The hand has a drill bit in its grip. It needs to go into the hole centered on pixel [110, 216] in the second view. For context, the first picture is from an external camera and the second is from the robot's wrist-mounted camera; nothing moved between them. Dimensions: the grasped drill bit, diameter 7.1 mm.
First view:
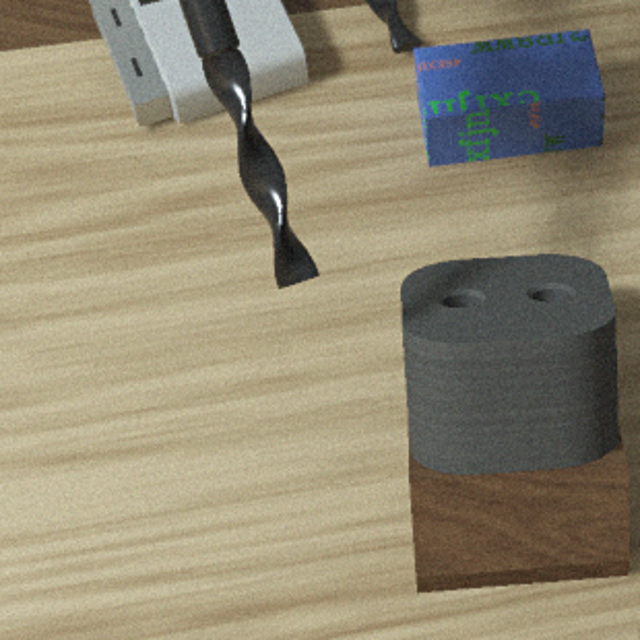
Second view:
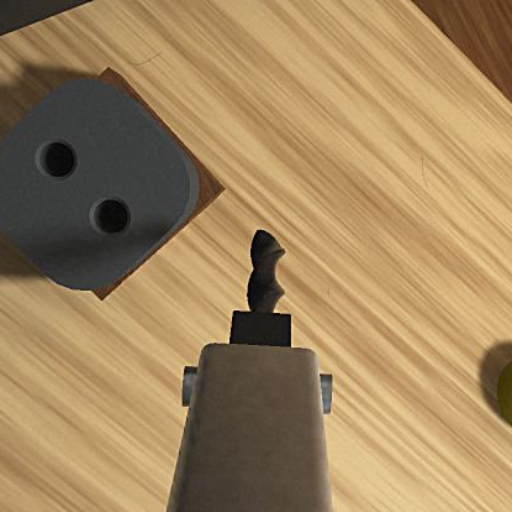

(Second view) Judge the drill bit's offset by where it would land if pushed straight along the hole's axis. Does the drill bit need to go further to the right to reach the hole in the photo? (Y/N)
N
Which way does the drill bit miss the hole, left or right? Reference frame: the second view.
right
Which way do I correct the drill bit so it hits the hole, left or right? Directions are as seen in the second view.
left
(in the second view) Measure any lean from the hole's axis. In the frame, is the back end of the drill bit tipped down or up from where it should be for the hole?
down
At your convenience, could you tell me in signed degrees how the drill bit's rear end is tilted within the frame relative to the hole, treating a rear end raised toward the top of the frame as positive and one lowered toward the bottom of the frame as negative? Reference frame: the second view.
-21°
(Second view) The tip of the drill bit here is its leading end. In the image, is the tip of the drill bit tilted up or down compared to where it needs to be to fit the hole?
up
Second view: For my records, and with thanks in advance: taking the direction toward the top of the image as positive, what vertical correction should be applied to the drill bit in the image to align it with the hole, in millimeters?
+4.8 mm
